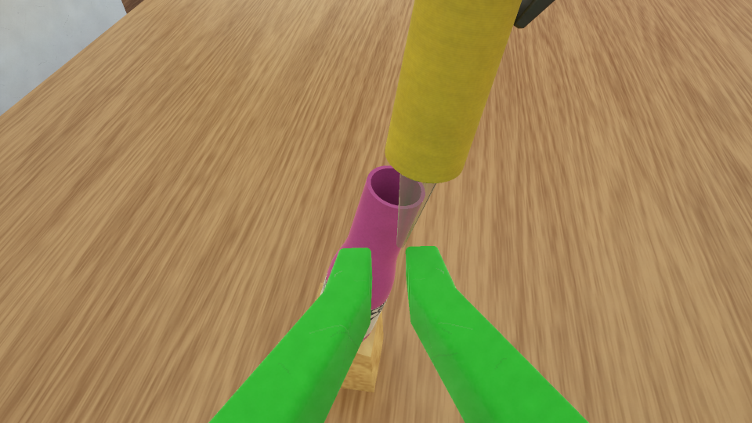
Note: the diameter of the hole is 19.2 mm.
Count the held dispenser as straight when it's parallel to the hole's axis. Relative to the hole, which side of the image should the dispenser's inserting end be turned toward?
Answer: Left
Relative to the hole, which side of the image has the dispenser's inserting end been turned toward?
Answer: Right
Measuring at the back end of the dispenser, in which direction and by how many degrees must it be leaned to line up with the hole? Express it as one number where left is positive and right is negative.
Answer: -6°
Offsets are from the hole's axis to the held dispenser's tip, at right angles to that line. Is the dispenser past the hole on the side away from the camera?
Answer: No
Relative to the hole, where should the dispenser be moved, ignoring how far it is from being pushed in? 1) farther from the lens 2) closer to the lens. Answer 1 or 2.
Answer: 1
